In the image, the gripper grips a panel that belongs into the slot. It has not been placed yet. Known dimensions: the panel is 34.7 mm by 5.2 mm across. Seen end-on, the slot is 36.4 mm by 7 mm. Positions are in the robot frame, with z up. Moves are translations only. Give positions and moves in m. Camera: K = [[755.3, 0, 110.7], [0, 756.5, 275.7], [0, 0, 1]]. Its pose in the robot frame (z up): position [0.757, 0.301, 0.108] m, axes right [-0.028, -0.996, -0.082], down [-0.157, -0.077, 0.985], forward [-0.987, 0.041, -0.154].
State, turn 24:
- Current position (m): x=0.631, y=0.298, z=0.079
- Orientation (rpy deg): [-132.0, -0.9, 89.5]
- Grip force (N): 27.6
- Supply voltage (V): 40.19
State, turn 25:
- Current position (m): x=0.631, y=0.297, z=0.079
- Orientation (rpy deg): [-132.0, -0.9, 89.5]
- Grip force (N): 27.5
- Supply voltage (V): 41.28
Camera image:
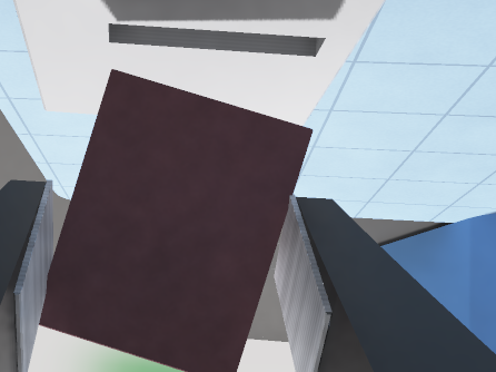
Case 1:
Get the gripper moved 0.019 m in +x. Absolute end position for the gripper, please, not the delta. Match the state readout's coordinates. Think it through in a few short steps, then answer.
Now at x=0.631, y=0.297, z=0.079
Move by x=0.019, y=0.000, z=0.000
x: 0.631 + 0.019 = 0.650
y: 0.297 + 0.000 = 0.297
z: 0.079 + 0.000 = 0.079
So: x=0.650, y=0.297, z=0.079
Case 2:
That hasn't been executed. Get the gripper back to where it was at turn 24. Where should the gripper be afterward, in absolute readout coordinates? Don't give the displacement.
x=0.631, y=0.298, z=0.079
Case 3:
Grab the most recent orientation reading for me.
[-132.0, -0.9, 89.5]
